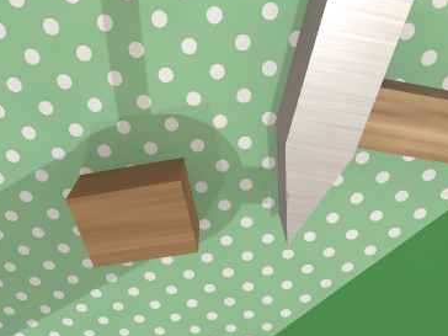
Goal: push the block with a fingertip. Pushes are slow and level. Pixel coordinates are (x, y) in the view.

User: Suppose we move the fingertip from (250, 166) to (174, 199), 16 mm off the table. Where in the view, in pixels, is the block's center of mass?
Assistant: (138, 212)

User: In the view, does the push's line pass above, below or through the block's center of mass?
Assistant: Through it

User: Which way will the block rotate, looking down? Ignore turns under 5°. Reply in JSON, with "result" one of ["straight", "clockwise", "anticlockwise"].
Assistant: {"result": "straight"}
